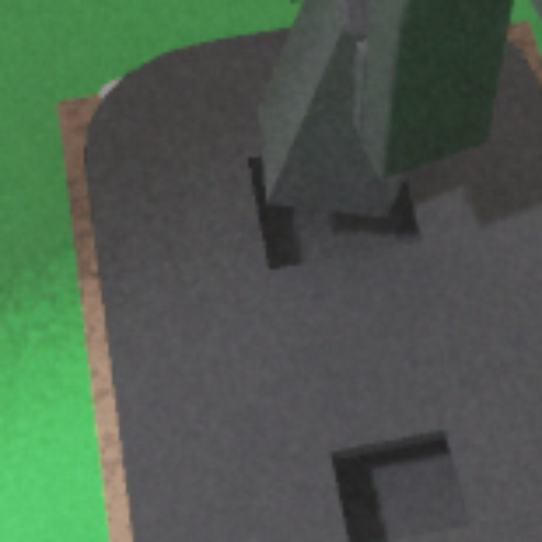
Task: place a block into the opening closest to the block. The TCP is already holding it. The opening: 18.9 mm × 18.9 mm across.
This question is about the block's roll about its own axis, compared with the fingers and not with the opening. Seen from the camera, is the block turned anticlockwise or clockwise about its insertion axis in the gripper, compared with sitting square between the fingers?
Clockwise
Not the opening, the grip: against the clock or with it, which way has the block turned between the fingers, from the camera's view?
with
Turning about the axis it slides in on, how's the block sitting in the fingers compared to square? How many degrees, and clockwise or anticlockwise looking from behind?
19 degrees clockwise
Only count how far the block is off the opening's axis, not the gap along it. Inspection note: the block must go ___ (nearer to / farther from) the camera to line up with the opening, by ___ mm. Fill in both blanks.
Nearer to, 3 mm
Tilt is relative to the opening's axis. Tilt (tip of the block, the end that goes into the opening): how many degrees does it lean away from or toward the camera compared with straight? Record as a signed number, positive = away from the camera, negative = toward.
5°
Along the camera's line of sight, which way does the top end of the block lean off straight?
Toward the camera
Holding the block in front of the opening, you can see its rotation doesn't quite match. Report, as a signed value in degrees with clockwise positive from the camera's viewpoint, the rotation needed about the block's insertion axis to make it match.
-4 degrees
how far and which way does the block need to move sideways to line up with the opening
1 mm right
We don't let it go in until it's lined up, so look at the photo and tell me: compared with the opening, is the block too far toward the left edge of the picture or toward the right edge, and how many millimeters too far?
Toward the left edge, 1 mm
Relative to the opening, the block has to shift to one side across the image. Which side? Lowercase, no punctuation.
right
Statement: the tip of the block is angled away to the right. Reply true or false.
false
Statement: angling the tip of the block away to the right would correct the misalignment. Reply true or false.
true
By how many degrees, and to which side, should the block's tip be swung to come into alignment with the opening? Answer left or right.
21 degrees, right
